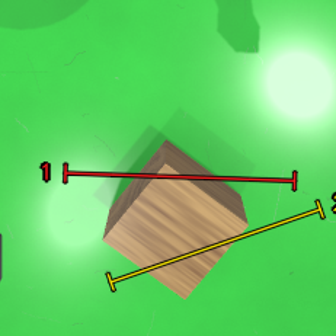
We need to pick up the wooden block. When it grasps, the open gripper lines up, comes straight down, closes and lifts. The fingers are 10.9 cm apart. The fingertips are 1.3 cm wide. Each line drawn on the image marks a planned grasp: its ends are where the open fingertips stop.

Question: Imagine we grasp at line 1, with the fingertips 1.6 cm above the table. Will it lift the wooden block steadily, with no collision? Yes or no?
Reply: No
